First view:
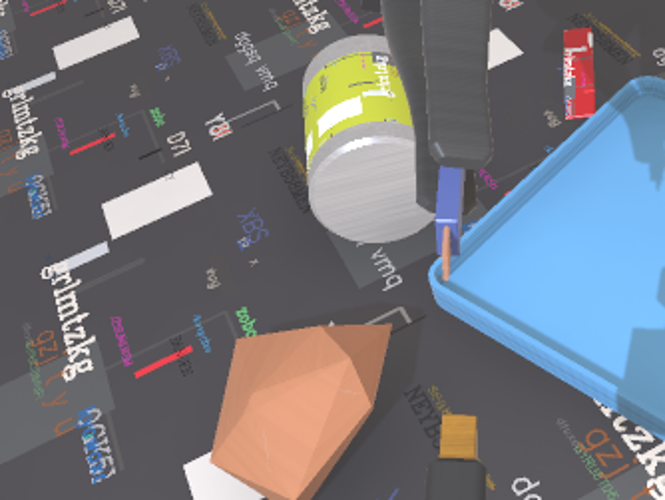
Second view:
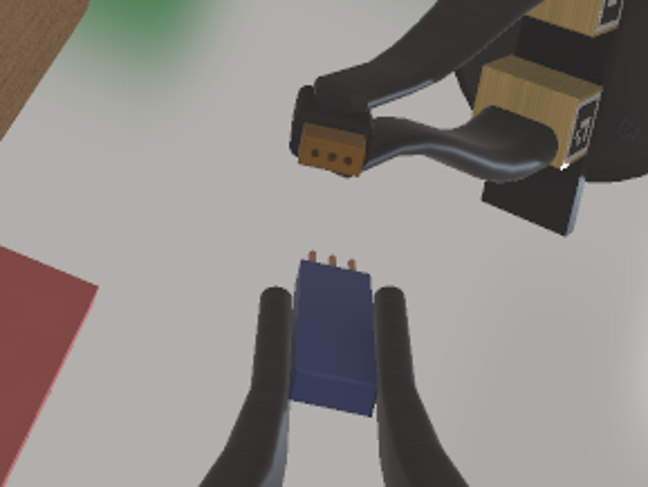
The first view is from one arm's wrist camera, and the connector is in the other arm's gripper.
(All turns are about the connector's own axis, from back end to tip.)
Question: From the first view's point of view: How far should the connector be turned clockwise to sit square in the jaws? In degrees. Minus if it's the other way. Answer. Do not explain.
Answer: 13
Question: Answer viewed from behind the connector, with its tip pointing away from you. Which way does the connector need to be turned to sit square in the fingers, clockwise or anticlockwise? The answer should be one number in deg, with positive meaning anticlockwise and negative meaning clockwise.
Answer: 13
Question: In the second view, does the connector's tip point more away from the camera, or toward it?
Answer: Away
